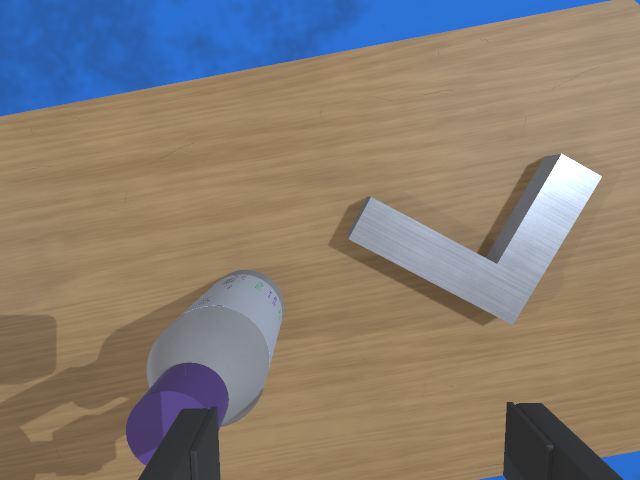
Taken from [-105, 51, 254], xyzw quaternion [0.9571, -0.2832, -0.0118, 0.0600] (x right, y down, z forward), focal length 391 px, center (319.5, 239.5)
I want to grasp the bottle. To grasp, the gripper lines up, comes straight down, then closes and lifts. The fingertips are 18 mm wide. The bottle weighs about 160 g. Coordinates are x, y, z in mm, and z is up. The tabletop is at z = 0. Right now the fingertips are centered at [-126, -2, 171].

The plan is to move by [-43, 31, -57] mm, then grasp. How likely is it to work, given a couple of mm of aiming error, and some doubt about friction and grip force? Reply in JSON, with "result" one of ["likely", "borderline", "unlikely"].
{"result": "unlikely"}

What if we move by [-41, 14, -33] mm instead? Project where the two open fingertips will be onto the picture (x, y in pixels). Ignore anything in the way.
[111, 408] and [319, 405]

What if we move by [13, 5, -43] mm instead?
[272, 329] and [467, 326]

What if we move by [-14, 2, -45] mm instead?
[215, 377] and [405, 374]
